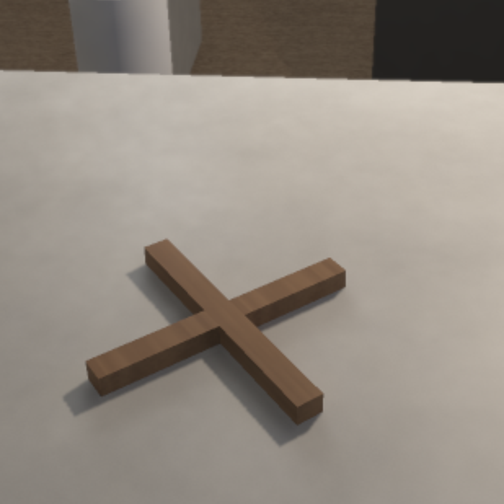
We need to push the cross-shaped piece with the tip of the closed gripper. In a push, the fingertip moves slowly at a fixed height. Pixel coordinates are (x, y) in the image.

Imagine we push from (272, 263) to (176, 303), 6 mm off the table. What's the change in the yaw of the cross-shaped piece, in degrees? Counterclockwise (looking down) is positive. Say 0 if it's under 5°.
21
